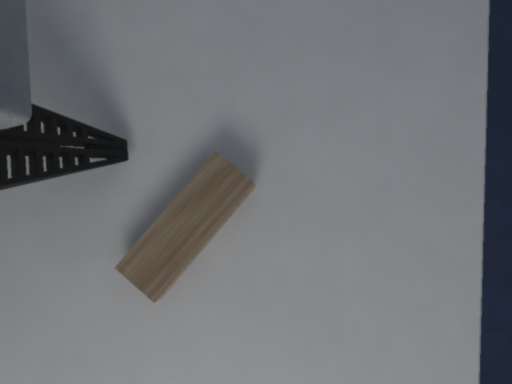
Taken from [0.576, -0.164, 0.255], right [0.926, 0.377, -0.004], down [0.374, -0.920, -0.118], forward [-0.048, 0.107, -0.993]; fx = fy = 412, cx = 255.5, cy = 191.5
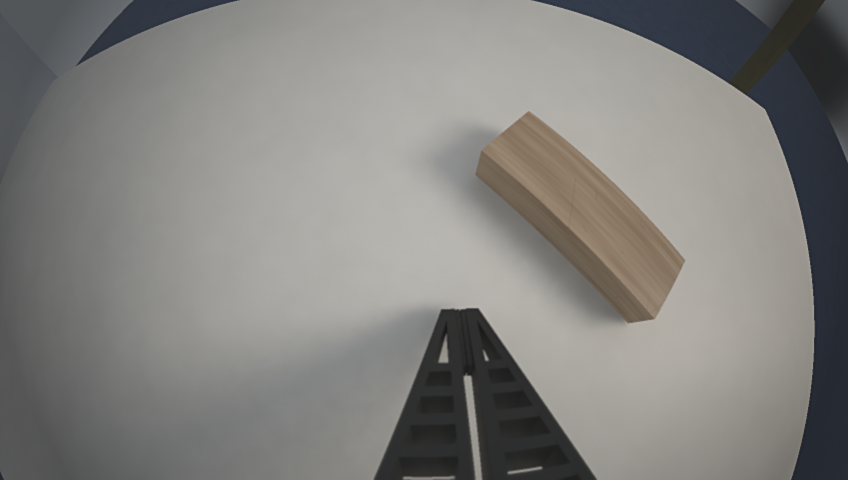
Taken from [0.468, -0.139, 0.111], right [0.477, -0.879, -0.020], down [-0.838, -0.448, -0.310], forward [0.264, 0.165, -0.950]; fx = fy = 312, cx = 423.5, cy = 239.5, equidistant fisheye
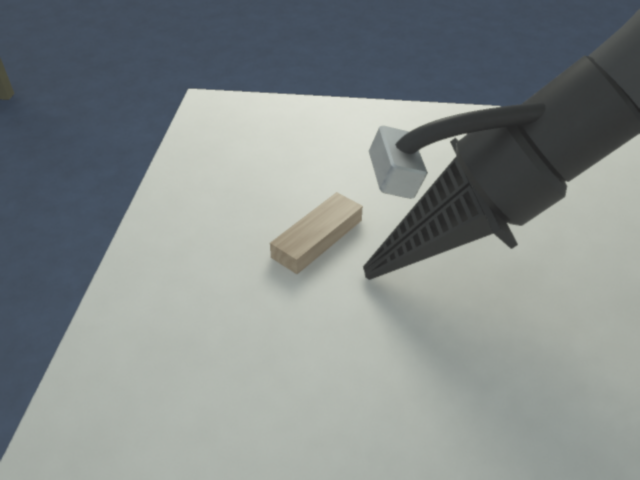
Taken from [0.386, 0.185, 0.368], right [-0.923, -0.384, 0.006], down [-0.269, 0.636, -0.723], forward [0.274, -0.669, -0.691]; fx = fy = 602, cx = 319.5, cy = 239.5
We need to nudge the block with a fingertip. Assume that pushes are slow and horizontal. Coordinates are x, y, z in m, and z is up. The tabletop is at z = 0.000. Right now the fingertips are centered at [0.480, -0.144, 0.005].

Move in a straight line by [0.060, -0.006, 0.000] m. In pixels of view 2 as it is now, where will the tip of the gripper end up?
[537, 183]

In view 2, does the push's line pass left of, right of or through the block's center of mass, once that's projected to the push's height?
Left of it

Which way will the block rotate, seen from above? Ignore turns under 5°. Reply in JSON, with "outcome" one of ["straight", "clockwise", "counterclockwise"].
{"outcome": "clockwise"}
